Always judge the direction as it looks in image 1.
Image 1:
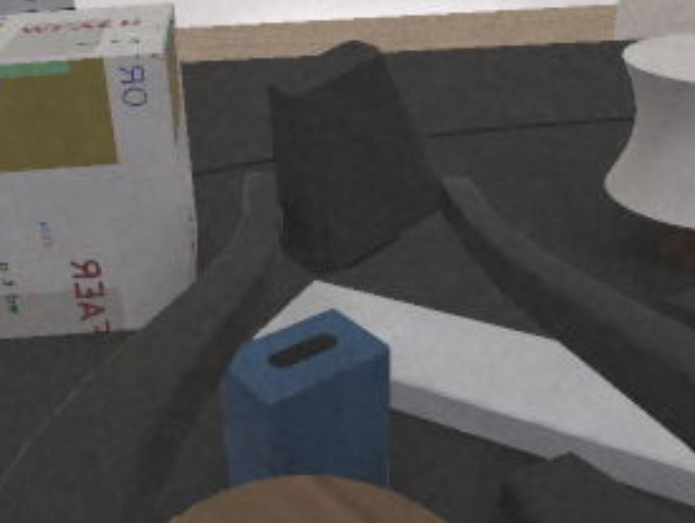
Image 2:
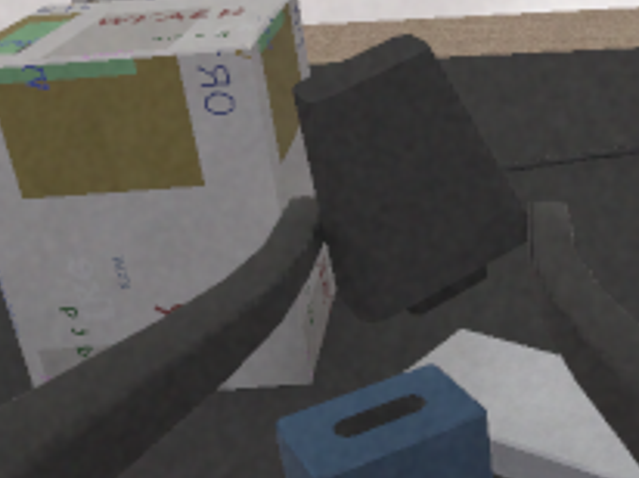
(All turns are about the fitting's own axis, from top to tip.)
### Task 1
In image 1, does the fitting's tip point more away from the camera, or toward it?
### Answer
Away
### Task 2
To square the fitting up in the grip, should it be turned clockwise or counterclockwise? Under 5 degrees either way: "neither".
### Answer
Clockwise
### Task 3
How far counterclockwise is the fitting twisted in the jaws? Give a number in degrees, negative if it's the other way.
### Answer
+29
